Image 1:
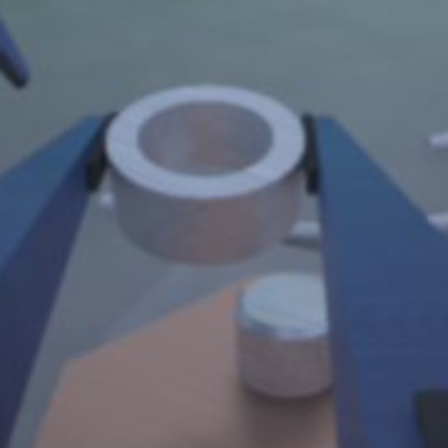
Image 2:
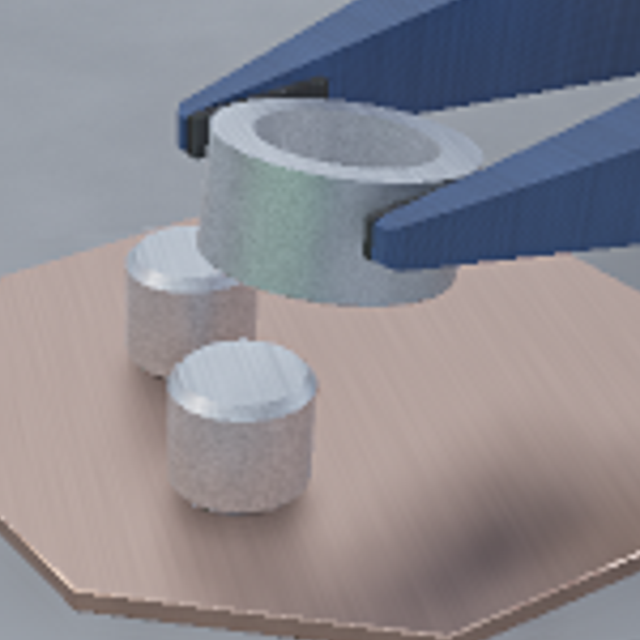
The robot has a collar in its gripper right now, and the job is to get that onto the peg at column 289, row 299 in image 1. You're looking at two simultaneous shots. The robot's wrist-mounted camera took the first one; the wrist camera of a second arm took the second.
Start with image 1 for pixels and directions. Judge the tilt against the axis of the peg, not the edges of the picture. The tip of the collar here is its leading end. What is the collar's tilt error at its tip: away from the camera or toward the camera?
The tip is off by 9° away from the camera.
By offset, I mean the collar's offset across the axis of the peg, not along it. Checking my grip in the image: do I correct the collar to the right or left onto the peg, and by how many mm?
Right, 17.9 mm
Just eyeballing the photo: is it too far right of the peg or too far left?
It's too far left.
